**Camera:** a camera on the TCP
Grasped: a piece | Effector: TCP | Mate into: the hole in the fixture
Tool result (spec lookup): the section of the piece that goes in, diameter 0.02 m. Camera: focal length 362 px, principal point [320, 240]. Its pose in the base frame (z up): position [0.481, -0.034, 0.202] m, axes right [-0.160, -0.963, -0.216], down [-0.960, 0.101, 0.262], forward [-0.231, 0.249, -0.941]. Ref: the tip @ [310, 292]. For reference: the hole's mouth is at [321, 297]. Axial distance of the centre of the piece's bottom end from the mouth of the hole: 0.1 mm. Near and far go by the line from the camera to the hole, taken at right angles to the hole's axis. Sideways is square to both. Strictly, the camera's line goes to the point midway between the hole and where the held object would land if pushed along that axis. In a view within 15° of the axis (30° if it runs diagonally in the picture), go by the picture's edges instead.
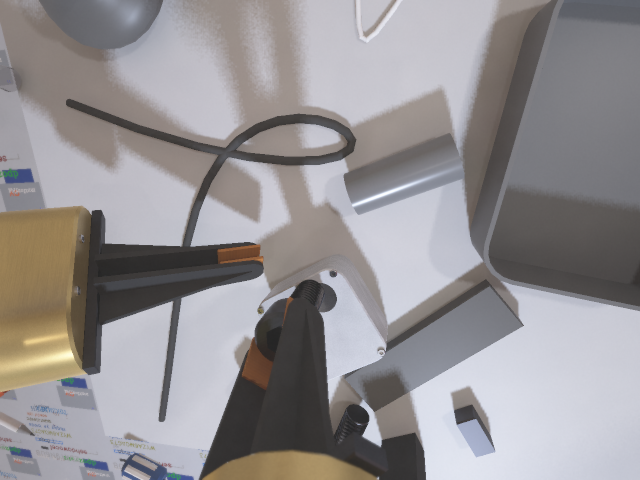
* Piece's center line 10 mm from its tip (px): [307, 298]
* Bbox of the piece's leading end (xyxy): [297, 279, 324, 305]
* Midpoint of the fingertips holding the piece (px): [285, 327]
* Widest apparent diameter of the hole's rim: 32 px
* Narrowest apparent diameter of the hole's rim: 28 px
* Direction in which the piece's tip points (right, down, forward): [0.22, -0.26, 0.94]
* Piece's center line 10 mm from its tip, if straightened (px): [307, 298]
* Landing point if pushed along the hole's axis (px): [310, 292]
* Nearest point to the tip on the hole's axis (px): [321, 297]
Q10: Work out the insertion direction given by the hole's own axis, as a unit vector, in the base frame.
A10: [0.00, 0.00, -1.00]
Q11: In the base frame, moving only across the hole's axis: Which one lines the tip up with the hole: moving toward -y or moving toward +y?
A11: -y
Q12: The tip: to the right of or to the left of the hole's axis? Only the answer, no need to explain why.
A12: Left
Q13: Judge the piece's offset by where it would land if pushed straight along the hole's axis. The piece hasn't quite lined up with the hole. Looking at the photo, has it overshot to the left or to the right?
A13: It has overshot to the left.
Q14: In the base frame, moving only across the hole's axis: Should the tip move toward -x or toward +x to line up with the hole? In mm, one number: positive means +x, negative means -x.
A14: -4.3
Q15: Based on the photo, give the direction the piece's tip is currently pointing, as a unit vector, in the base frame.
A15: [0.00, 0.00, -1.00]
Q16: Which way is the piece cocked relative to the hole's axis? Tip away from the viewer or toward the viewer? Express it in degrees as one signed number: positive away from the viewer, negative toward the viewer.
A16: 0.0
